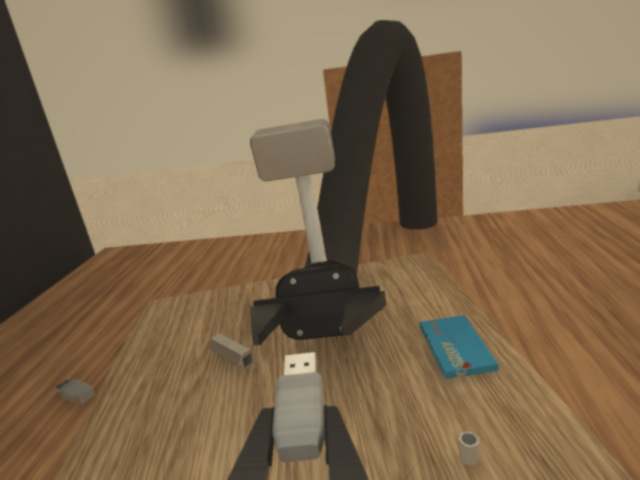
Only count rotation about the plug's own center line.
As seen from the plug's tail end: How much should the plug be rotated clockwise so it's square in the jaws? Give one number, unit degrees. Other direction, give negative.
7

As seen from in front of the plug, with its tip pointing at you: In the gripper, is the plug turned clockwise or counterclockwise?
clockwise
